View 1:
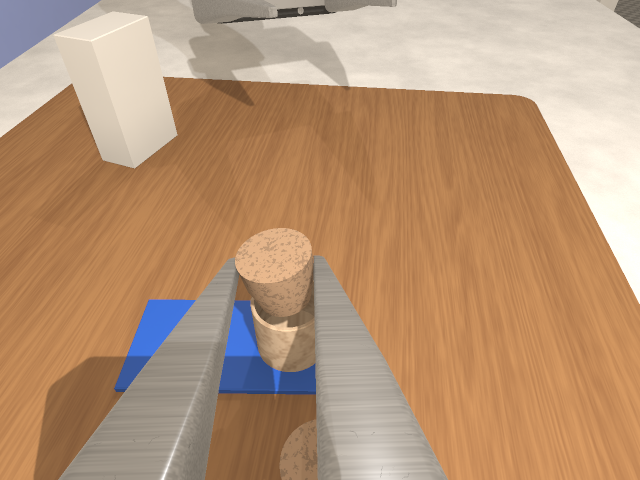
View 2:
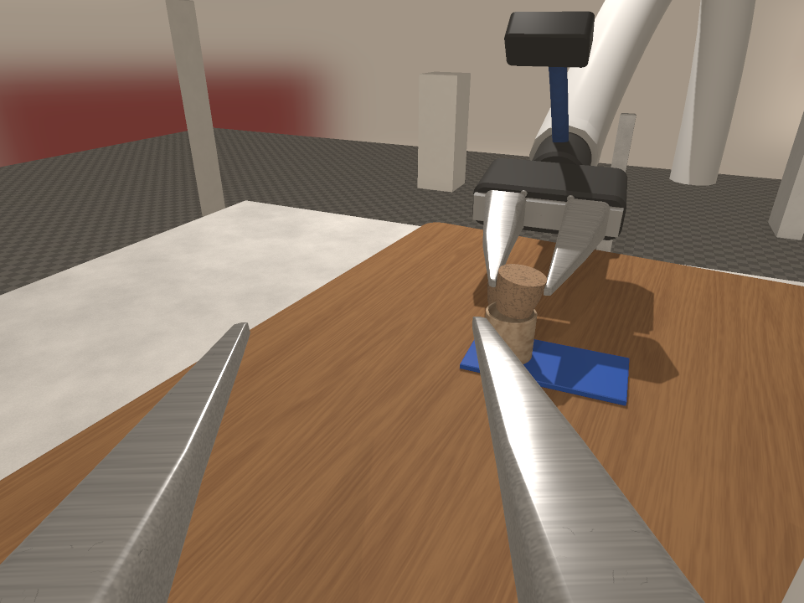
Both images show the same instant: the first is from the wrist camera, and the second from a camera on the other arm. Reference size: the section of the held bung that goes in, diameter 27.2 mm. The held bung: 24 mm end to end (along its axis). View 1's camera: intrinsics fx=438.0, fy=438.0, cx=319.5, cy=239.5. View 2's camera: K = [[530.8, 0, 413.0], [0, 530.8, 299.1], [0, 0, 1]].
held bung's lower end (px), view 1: (285, 295)
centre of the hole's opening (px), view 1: (288, 299)
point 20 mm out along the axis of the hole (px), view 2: (514, 281)
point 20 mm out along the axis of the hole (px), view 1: (285, 265)
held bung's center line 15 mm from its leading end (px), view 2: (519, 288)
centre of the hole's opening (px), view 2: (511, 311)

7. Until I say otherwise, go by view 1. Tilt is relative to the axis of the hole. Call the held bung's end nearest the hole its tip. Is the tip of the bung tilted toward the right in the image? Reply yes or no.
yes

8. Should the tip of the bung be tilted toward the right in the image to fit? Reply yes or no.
no
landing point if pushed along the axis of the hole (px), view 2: (513, 312)
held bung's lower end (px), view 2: (513, 309)
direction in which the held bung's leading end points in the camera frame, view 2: [-0.13, 0.86, 0.48]
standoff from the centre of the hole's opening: 1.5 mm
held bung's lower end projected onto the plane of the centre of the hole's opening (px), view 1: (285, 298)
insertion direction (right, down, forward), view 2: [-0.01, 0.89, 0.45]

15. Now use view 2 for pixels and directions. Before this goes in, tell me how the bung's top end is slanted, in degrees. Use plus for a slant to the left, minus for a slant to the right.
-7°

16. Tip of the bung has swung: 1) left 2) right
1
